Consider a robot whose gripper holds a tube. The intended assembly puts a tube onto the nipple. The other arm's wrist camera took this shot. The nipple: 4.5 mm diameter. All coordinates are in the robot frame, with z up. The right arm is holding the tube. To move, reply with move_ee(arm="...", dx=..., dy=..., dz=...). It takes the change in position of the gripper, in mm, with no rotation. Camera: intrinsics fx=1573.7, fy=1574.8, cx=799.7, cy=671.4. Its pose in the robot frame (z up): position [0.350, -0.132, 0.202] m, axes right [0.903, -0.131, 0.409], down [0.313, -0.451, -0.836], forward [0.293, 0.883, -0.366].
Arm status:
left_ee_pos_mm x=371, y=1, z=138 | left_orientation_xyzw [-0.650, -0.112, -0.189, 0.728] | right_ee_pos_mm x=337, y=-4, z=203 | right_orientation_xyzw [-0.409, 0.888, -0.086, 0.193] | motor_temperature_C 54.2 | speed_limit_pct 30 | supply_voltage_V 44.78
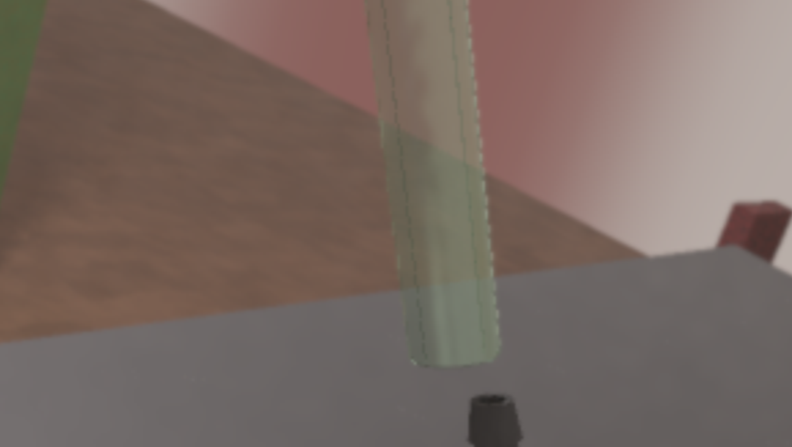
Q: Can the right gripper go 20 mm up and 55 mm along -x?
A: move_ee(arm="right", dx=-55, dy=0, dz=20)

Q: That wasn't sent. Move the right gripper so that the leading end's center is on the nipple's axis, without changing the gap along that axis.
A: move_ee(arm="right", dx=3, dy=-2, dz=1)
